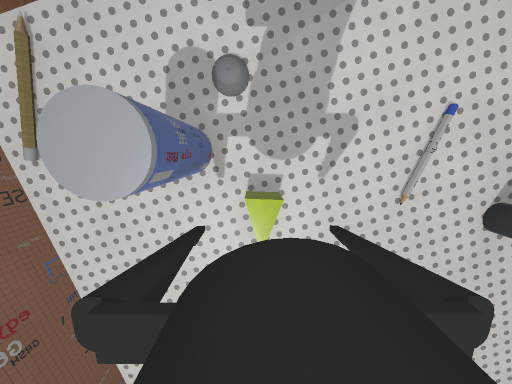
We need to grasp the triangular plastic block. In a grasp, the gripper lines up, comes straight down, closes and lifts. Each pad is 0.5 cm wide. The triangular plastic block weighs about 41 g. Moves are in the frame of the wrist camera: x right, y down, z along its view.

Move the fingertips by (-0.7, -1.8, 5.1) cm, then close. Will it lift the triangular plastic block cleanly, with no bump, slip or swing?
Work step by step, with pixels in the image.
Open fingertips: (210, 203) and (305, 203)
Their height above the table: 1.7 cm
Way in: clear.
The fingers overlap it by 2.3 cm from their tips.
Width at the pads: 3.3 cm
Once gripped, the pads press on it about 20° from head-on.
Weight: about 41 g
Center of mass: (262, 212), 0.9 cm horizontally from the middle of where it's gripped
The pads can hold that.
Answer: Yes

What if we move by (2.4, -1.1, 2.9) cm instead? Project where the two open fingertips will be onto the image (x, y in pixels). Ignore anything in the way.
(237, 211) and (342, 211)

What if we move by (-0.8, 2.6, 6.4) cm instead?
(212, 240) and (302, 240)

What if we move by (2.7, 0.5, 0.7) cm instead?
(238, 232) and (357, 232)
